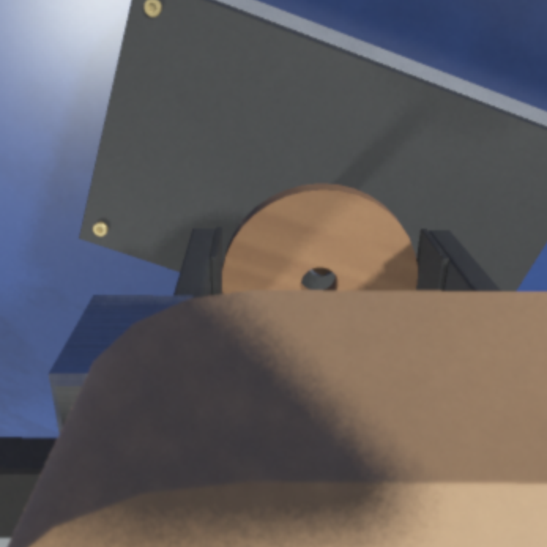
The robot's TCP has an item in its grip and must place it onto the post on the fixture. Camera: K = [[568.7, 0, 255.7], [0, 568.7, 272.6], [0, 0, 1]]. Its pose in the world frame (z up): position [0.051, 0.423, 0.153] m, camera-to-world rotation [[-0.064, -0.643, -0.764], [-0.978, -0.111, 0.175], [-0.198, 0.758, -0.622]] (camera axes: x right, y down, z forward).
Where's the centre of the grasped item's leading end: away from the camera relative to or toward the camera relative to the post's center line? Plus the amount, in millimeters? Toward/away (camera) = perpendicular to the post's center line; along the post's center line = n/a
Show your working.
Leading end at x=317, y=274, post at x=321, y=265
Gap along the axis ≈ 4.1 mm
Pushed straight on, it lands at x=316, y=266
Its miss has a component of 0.5 px away from the camera
Scale that way ≈ 4.09 px/mm
Offset = 0.5 / 4.09 = 0.1 mm
=> away, 0.1 mm

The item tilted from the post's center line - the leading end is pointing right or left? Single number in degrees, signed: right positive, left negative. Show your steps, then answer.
Leading end at x=317, y=274
10 mm back along its center line: x=322, y=296
If it were straight, that would be at x=318, y=296
The difference has a component of 3.1 px right
At about 5.06 px/mm, that's 3.1 / 5.06 = 0.6 mm
Its back end leans asin(0.6 / 10) = 3° that way, so its leading end points left
=> -3

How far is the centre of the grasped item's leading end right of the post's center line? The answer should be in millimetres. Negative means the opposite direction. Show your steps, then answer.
Leading end at x=317, y=274, post at x=321, y=265
Gap along the axis ≈ 4.1 mm
Pushed straight on, it lands at x=316, y=266
Its miss has a component of 5.4 px left
Scale that way ≈ 4.55 px/mm
Offset = 5.4 / 4.55 = 1.2 mm
=> -1.2

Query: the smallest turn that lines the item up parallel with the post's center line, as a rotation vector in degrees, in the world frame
[-3, -1, 1]

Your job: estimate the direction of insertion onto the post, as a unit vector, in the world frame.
[-0.41, 0.14, -0.90]

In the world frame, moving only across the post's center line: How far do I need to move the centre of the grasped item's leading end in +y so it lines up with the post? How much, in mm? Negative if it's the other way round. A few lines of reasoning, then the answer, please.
Move right ≈ 1.2 mm, along [0.08, -0.98, -0.19]
Move away from the camera ≈ -0.1 mm, along [-0.91, -0.15, 0.39]
y: 1.2 × -0.98 + -0.1 × -0.15 = -1.2 mm
=> -1.2
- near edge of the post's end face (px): x=321, y=256
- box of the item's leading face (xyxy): [223, 183, 411, 354]
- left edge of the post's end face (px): x=311, y=266
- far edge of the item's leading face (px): x=324, y=353
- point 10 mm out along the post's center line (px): x=323, y=286
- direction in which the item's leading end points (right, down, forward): [0.00, -0.42, 0.91]
